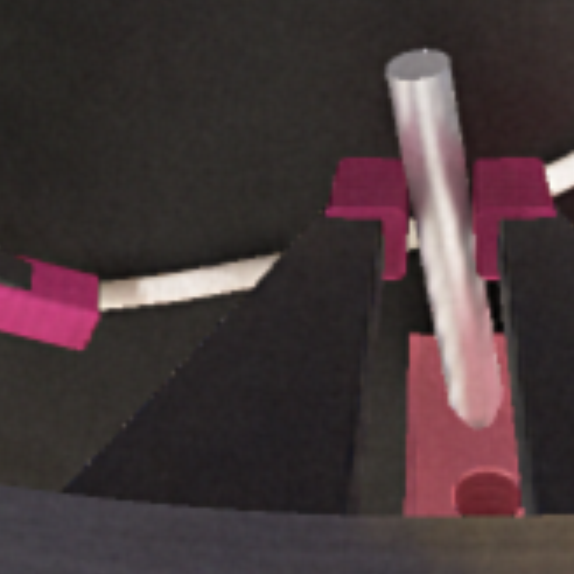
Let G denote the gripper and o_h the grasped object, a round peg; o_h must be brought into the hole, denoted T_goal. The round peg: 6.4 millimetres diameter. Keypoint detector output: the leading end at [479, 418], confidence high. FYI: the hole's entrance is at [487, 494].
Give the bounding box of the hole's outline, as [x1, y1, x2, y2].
[454, 469, 520, 520]

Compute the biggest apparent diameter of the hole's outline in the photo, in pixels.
66 px

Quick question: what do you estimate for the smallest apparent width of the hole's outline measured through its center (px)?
51 px

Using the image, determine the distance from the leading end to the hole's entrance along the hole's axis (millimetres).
10.3 mm

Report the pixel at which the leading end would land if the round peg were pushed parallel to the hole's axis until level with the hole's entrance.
[478, 466]

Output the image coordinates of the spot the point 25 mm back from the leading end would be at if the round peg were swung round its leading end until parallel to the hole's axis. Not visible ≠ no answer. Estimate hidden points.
[484, 278]

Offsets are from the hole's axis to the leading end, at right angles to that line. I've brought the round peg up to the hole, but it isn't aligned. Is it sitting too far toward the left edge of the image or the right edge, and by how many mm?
The left edge, 1.3 mm

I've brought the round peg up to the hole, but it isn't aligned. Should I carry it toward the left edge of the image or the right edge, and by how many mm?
The right edge, 1.3 mm

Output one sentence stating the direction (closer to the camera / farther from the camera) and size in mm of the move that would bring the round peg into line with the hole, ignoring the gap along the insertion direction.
Move it 4.5 mm closer to the camera.

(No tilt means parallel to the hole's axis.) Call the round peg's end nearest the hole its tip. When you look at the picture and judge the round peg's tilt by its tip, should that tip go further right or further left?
The tip should go further left.

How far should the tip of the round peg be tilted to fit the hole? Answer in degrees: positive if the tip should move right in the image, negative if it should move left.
-8°

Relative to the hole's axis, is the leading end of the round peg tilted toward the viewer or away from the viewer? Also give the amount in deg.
Toward, 7 degrees
